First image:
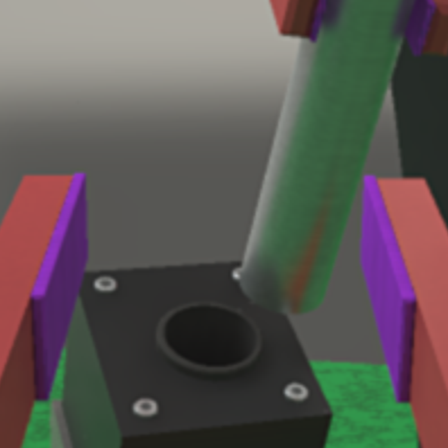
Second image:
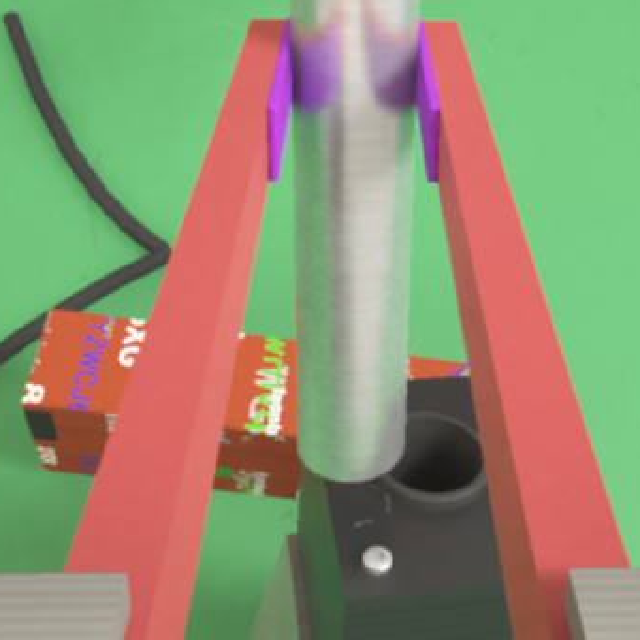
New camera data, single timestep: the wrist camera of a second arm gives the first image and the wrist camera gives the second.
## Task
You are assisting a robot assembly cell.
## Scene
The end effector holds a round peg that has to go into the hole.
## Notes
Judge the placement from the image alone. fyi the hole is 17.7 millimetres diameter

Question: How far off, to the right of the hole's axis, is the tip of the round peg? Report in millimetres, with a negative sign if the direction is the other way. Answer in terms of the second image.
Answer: -12.7

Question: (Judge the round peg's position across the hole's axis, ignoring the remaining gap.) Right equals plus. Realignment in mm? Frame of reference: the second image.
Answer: 12.7 mm

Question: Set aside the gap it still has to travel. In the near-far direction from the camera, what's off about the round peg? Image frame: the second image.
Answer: It's too near the camera.

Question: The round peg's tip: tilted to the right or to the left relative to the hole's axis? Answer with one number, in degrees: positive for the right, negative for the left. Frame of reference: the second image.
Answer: 3.5
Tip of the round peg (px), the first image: (281, 286)
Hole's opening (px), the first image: (210, 335)
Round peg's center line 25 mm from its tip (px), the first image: (311, 179)
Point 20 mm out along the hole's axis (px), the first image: (224, 251)
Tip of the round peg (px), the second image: (350, 441)
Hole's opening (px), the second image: (429, 452)
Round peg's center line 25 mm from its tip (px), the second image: (352, 303)
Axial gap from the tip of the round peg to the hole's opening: 7.2 mm
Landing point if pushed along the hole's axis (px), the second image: (347, 478)
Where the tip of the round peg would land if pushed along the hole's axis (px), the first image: (276, 314)

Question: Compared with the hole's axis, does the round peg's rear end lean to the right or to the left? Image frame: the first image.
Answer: Right

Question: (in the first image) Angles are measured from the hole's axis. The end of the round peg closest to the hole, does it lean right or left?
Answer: It leans left.
